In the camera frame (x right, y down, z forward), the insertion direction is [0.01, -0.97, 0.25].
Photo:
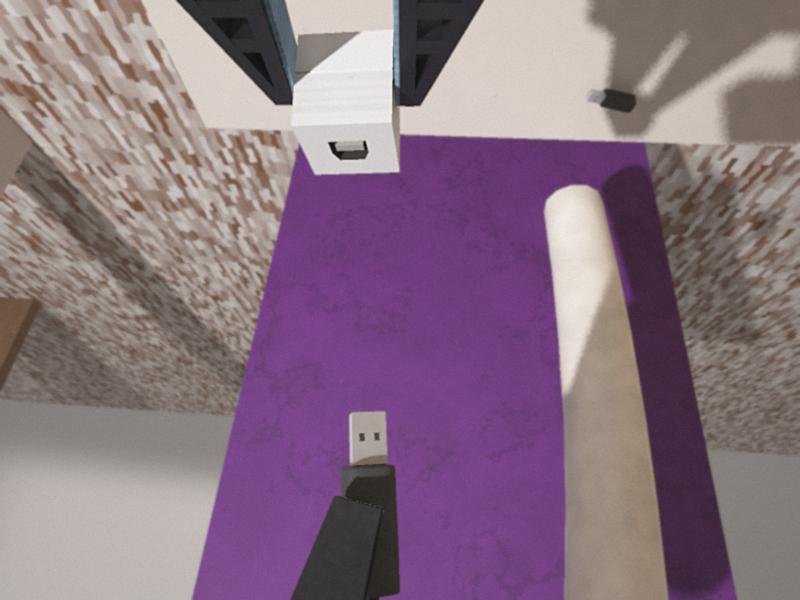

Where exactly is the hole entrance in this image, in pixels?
(349, 150)

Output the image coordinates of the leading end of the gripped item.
(366, 413)

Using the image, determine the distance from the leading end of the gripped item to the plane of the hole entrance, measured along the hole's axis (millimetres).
59 mm

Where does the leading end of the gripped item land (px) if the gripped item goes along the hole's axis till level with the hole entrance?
(371, 192)

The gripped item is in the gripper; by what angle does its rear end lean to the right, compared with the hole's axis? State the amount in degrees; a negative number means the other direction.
3

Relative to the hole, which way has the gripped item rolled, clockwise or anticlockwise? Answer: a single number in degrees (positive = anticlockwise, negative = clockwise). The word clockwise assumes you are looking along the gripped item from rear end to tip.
-18

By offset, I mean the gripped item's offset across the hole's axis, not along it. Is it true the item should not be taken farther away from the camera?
Yes

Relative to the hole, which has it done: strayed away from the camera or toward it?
away

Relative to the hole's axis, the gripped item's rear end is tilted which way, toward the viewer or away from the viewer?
toward

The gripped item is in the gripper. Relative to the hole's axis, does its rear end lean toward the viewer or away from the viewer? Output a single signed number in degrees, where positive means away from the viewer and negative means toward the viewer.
-4

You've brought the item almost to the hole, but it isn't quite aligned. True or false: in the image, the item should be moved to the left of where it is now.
True

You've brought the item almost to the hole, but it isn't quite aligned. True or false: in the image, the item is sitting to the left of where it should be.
False
